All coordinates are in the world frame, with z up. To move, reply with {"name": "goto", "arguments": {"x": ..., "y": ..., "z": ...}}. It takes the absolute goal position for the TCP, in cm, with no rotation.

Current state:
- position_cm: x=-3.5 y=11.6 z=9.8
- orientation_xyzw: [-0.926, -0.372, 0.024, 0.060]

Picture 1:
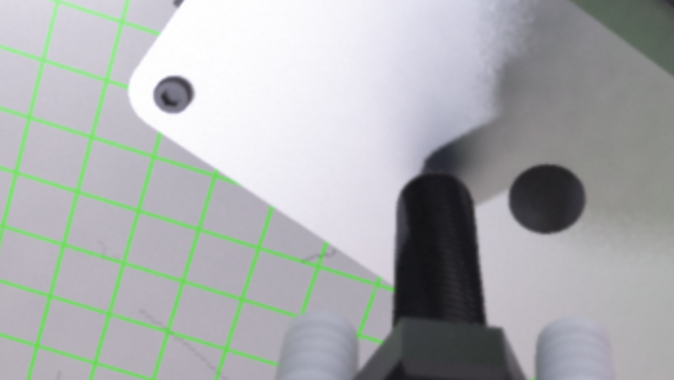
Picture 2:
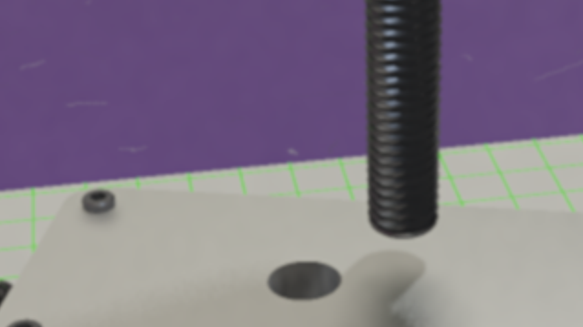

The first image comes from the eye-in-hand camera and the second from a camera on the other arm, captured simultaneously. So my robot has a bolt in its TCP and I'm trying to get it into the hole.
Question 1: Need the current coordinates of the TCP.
x=-3.5 y=11.6 z=9.8
